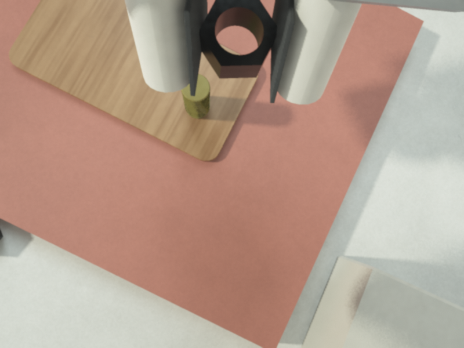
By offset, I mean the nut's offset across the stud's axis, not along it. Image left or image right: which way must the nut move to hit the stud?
Image left
